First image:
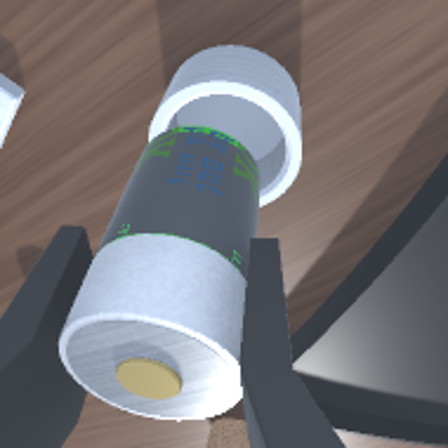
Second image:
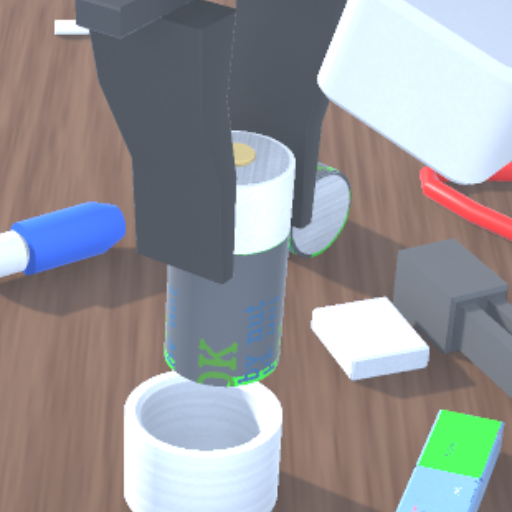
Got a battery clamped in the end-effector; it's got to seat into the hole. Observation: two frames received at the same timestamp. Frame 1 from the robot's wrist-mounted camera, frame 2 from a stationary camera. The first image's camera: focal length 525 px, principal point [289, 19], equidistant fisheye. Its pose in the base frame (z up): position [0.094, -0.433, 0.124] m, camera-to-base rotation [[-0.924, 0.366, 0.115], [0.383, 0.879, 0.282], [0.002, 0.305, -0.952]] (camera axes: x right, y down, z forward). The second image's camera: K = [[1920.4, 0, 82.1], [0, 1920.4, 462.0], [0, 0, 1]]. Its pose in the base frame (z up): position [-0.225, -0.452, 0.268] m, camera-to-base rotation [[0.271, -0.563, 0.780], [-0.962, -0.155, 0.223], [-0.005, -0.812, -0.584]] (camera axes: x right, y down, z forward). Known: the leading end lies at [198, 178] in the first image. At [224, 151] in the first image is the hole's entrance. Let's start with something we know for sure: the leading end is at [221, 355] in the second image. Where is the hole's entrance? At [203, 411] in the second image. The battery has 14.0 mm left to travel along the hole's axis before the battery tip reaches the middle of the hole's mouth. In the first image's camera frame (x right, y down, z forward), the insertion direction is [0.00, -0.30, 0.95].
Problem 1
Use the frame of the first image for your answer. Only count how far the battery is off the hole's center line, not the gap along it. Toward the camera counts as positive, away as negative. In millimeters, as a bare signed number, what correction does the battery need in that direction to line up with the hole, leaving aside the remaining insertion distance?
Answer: -0.9
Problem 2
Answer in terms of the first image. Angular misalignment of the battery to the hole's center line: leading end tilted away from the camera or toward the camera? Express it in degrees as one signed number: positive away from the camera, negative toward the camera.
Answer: 1
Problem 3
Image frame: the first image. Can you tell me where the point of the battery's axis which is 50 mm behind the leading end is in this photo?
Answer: [149, 375]
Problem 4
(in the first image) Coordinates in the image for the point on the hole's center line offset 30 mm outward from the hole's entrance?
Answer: [207, 236]
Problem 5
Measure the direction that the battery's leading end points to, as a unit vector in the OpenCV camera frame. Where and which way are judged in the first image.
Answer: [-0.01, -0.28, 0.96]
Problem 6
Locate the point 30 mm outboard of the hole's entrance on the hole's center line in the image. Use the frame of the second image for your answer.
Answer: [207, 298]
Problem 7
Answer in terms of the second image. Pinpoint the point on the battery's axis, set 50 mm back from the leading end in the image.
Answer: [234, 157]
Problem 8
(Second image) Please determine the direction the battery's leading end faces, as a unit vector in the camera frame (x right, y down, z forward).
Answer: [-0.01, 0.80, 0.60]
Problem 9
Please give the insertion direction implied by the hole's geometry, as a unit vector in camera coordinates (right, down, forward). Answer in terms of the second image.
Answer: [0.00, 0.81, 0.58]
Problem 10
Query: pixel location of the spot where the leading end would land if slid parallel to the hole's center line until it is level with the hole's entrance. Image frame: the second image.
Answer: [219, 406]
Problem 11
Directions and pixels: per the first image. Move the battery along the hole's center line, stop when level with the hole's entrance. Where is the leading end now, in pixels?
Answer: [207, 144]
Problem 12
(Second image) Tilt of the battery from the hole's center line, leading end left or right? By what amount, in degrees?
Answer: left, 1°
